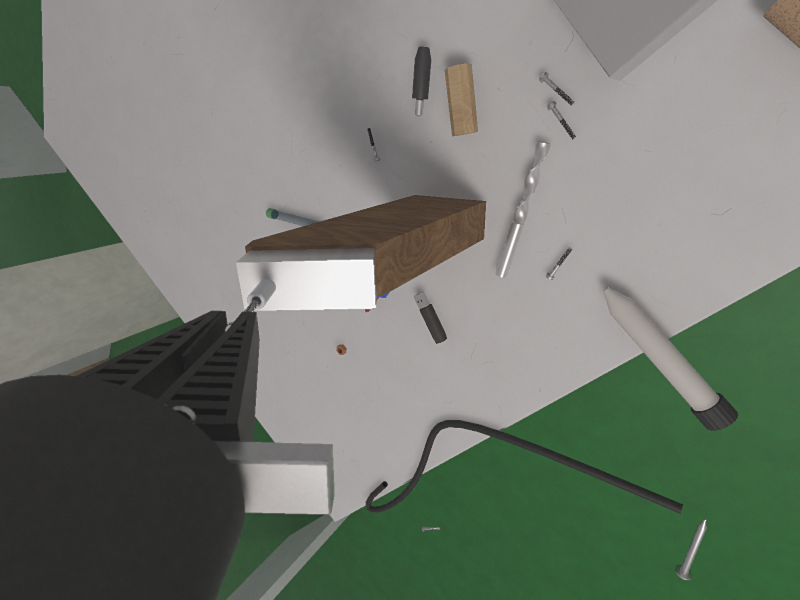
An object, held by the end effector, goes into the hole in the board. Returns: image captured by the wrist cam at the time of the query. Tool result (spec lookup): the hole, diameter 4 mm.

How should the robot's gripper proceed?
It's lined up and straight, so guide it straight in.
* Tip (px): (255, 303)
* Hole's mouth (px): (255, 301)
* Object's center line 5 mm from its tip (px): (251, 308)
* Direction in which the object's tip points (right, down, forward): [0.00, -0.39, 0.92]
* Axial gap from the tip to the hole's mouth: 2 mm
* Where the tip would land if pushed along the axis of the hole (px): (256, 301)
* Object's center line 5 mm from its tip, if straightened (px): (251, 308)
